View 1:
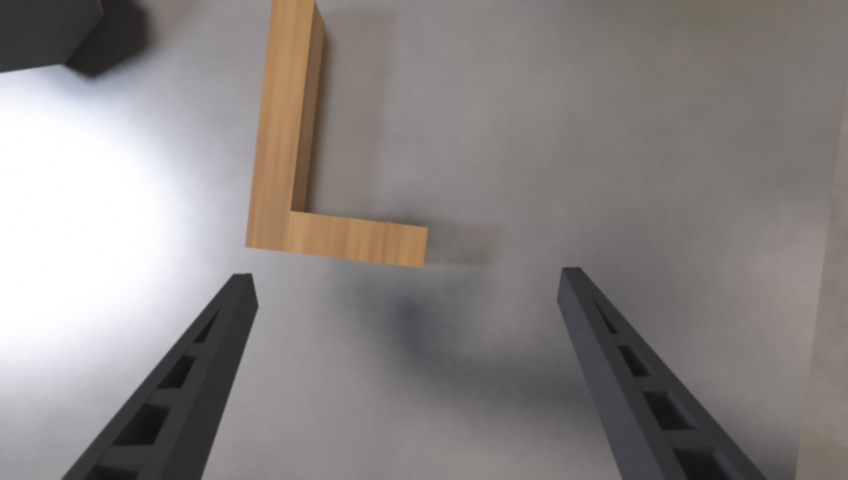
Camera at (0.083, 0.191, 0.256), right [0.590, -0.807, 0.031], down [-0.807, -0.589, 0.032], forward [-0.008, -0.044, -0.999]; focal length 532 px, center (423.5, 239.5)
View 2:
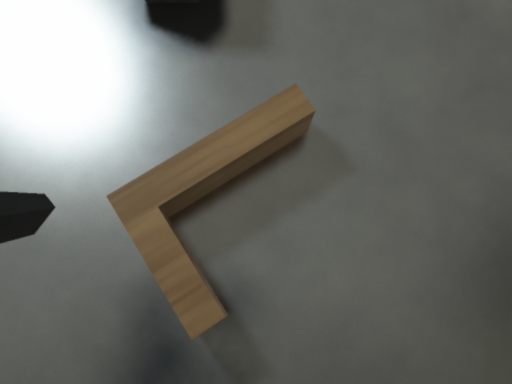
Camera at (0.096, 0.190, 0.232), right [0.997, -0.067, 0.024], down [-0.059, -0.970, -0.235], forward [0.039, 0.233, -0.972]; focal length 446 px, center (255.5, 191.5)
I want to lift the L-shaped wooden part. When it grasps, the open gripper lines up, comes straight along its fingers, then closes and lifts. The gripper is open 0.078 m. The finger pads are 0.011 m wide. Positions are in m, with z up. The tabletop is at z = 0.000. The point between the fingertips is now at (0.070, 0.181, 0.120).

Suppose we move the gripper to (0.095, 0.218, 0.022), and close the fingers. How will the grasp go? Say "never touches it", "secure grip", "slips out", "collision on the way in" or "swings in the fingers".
collision on the way in

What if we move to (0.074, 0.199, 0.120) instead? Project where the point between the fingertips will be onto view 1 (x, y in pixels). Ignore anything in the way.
(361, 232)

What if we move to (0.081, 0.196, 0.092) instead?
(390, 219)

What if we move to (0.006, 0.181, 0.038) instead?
(316, 388)

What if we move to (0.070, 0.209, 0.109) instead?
(327, 223)
